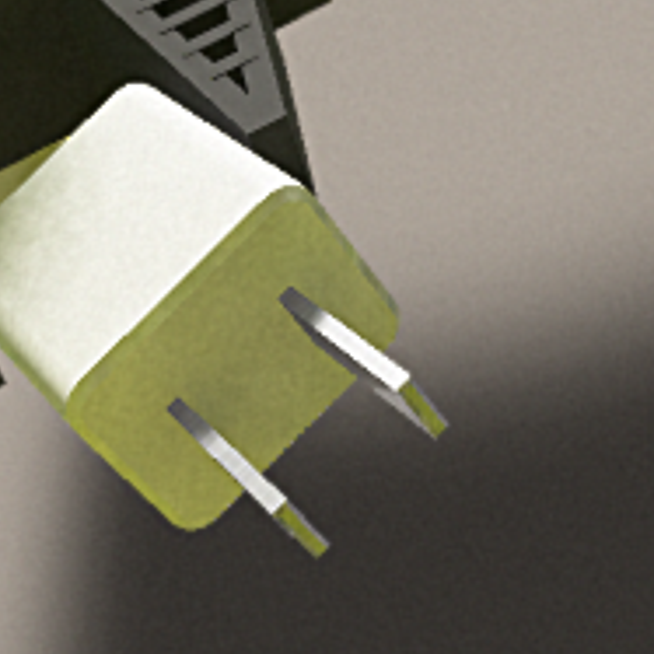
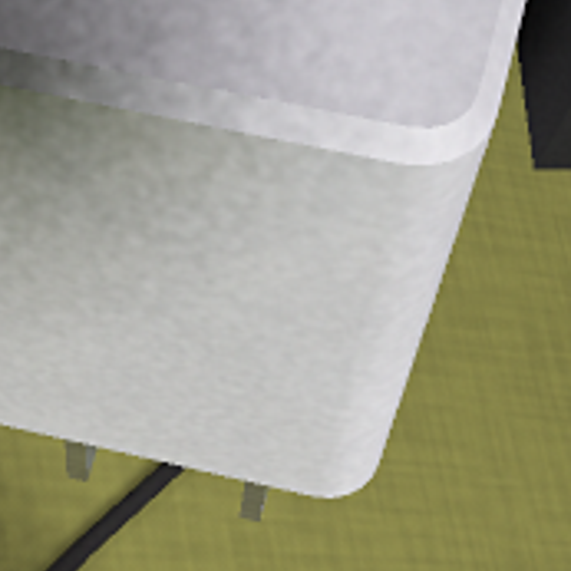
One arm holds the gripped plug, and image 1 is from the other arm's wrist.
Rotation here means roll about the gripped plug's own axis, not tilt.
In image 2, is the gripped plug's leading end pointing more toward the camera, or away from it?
away

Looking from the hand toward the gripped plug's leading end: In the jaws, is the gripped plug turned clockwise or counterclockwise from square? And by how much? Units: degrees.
clockwise, 17 degrees
